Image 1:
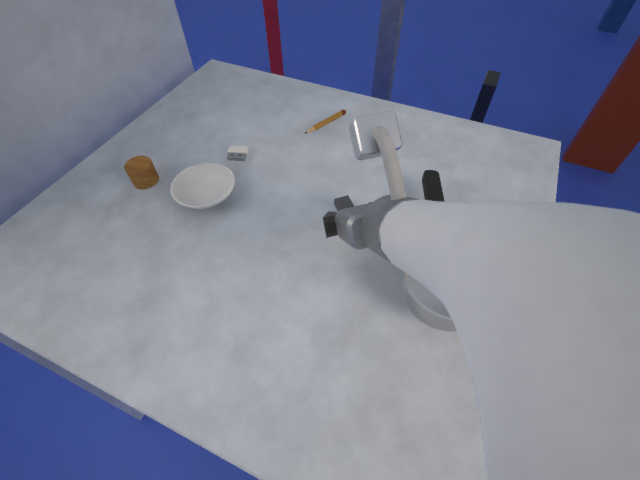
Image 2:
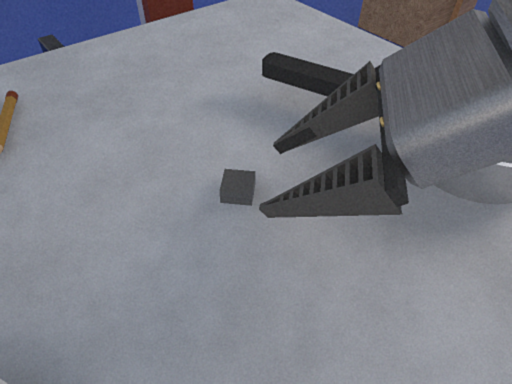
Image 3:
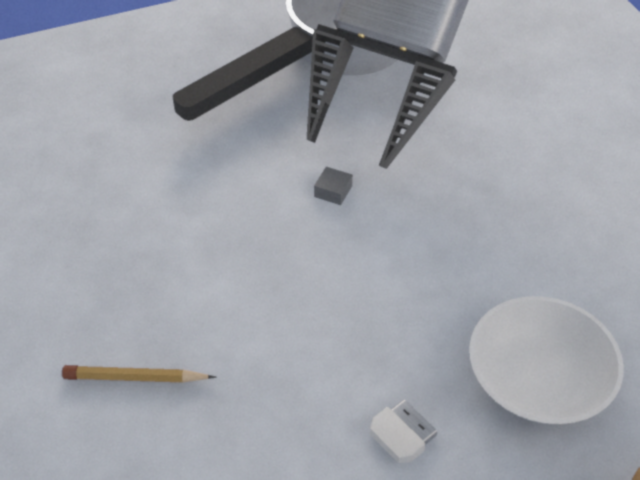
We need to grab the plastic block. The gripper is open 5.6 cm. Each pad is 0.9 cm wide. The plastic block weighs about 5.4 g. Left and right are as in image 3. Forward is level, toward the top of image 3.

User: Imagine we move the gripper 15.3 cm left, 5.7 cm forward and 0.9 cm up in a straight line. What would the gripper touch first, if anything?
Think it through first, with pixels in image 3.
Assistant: Path of the gripper's tip: (346, 154) to (150, 96)
Height above the table: 1.9 cm to 2.9 cm
After 6.4 cm, a finger hits the pan at (238, 79).
Answer: The pan
